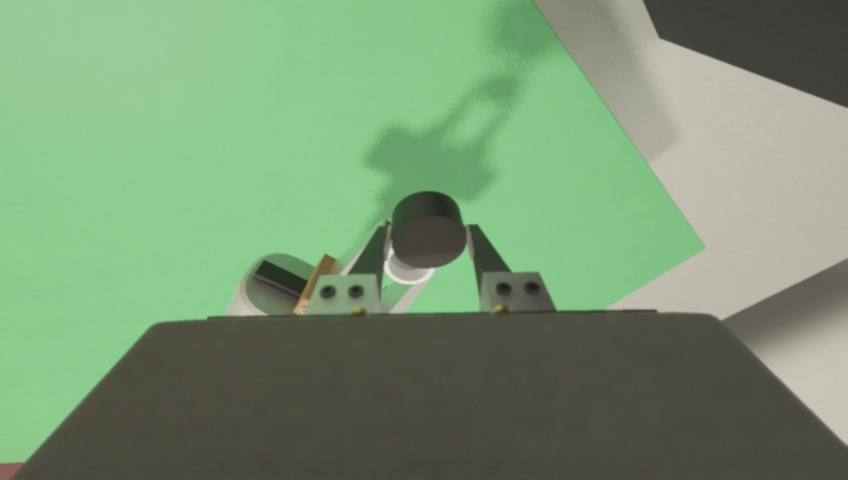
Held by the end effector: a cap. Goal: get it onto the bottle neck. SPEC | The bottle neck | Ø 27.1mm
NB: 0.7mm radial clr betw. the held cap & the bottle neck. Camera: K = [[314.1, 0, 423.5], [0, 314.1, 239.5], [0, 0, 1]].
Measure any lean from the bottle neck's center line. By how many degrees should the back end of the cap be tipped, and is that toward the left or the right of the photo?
5°, toward the left.
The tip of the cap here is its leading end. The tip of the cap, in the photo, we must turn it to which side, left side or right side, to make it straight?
right
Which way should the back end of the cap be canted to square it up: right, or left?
It should be canted left.
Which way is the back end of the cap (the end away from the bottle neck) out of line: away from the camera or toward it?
Away from the camera
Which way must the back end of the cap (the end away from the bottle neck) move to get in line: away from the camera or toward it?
Toward it
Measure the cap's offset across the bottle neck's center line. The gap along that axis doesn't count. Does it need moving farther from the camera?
Yes.
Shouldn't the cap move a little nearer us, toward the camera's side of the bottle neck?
No
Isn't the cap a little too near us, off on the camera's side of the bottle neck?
Yes
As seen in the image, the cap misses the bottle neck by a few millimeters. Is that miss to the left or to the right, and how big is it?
To the right, 7.5 mm
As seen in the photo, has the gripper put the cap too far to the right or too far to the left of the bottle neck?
It has put it too far to the right.
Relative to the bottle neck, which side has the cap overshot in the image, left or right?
Right
